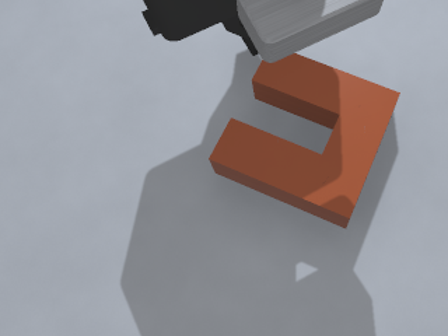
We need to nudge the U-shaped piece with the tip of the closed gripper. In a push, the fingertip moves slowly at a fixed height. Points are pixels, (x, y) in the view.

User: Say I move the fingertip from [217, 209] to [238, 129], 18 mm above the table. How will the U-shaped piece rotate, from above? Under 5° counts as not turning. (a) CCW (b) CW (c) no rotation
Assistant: b
